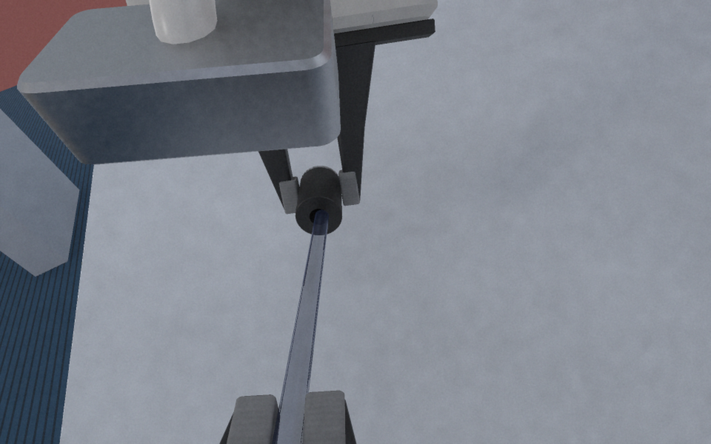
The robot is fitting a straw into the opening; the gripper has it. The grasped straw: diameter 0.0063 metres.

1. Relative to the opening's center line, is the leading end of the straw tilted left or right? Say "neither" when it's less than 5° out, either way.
neither
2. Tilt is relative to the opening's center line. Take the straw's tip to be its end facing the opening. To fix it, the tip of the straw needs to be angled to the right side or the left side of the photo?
It needs to be angled to the left side.
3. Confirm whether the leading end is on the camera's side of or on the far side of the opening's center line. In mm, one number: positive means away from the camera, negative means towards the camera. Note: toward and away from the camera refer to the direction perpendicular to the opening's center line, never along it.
-3.2
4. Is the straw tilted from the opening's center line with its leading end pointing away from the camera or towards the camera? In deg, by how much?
6.5° away
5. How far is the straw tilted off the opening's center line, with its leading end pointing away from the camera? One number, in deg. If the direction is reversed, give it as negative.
6.5
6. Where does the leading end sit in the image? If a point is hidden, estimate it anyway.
[322, 216]
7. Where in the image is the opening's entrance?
[318, 216]
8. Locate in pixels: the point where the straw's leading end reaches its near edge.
[322, 209]
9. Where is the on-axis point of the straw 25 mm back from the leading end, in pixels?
[317, 243]
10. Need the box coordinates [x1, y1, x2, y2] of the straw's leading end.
[315, 209, 328, 222]
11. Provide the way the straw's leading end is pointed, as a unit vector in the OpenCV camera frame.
[-0.02, -0.45, 0.89]
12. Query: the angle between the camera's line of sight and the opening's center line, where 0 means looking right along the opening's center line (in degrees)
32.7
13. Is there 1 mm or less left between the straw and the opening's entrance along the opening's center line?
no
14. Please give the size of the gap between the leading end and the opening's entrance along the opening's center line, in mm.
4.2
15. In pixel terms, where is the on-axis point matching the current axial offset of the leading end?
[318, 221]
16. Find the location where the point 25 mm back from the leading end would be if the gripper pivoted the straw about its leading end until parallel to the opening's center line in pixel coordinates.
[320, 249]
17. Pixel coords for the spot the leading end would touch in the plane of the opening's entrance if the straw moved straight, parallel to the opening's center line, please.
[322, 211]
